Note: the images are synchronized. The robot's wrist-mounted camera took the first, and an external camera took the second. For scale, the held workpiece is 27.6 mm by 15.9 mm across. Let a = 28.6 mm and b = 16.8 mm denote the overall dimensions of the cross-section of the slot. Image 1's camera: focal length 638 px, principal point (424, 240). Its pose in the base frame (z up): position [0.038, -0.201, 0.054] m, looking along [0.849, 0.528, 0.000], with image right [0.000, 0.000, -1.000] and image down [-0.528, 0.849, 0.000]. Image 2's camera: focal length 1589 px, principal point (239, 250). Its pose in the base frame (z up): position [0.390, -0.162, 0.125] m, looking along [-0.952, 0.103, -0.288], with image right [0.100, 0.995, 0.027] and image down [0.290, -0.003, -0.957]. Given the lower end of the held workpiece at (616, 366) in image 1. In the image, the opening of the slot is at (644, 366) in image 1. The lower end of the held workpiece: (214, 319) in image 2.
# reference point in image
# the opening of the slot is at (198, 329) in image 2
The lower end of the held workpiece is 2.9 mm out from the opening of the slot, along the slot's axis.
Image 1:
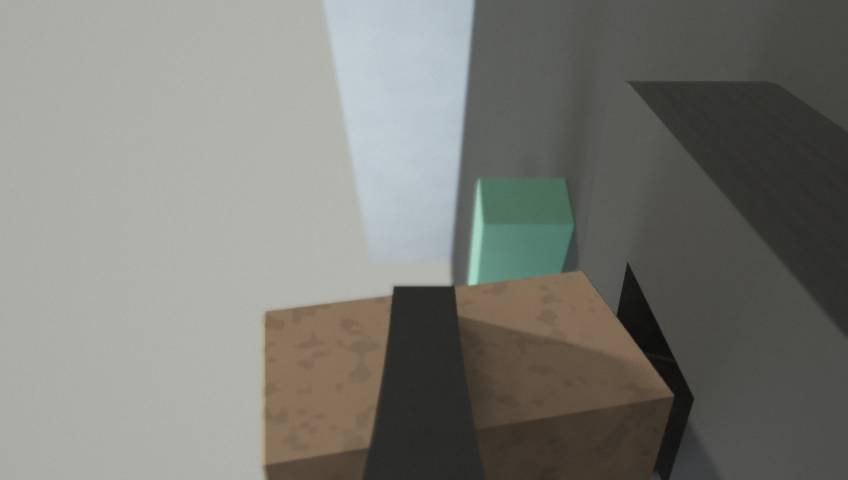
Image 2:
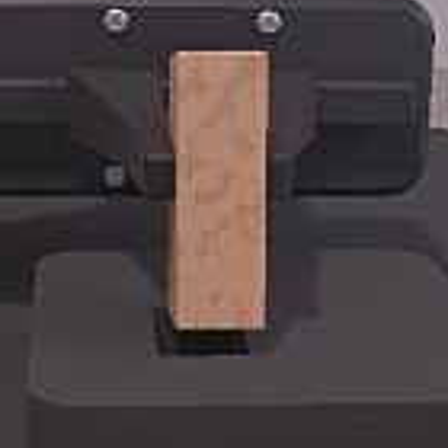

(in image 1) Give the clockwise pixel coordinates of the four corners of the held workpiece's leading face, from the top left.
(585, 273), (675, 395), (652, 475), (573, 346)

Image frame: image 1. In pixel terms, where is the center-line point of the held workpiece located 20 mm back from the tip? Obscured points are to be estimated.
(485, 387)

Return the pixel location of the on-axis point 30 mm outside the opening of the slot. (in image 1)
(432, 366)

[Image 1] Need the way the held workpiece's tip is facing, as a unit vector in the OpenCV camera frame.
[0.98, -0.11, 0.17]

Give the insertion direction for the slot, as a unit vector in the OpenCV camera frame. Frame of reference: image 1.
[1.00, 0.00, 0.00]

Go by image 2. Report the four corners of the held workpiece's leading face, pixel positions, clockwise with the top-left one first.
(170, 311), (245, 311), (261, 329), (179, 329)

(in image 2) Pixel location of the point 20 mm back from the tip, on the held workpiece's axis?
(214, 214)

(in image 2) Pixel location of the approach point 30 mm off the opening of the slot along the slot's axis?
(201, 177)

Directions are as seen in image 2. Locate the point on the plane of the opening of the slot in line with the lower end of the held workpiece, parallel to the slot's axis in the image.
(213, 334)

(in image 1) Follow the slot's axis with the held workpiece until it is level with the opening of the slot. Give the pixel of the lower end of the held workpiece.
(635, 366)

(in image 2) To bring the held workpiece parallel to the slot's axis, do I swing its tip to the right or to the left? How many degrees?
1° left

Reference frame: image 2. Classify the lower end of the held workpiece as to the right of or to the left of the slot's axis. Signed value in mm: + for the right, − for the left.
3

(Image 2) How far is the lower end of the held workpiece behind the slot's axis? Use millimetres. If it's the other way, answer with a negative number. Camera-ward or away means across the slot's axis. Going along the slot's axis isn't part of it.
-3

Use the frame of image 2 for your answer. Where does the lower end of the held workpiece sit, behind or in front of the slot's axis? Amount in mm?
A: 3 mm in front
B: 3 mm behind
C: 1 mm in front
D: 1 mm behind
A

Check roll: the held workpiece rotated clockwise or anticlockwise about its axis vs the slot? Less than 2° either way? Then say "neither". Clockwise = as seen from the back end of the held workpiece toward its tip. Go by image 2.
neither

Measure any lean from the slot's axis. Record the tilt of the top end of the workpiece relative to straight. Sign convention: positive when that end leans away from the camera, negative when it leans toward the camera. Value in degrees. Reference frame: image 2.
12°

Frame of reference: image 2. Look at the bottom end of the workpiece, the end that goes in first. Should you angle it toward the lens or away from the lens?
away

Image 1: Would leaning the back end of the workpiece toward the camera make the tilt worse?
Yes
